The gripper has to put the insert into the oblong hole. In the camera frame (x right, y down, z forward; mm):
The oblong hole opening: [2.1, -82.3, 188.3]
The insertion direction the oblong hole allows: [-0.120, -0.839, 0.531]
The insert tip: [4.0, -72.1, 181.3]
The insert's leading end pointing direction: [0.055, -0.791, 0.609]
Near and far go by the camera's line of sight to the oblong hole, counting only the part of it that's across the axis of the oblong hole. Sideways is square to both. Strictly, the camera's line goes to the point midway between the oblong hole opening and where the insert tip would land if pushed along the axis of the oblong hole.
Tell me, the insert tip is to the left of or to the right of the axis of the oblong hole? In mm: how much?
right, 0.5 mm
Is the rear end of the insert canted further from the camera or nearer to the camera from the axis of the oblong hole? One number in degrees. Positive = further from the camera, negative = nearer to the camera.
-7.2
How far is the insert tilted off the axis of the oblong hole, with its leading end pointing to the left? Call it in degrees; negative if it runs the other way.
-8.8
